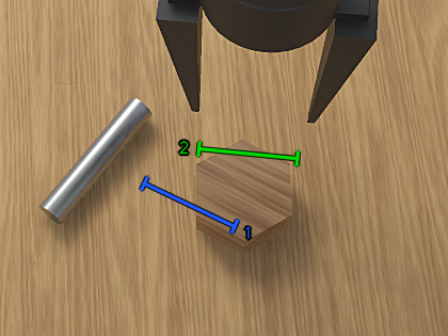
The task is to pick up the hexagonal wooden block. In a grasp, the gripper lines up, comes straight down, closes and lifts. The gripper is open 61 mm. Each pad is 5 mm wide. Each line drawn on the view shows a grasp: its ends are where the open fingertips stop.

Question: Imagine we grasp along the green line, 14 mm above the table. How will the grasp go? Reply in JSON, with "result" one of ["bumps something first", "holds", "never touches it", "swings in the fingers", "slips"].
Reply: {"result": "slips"}
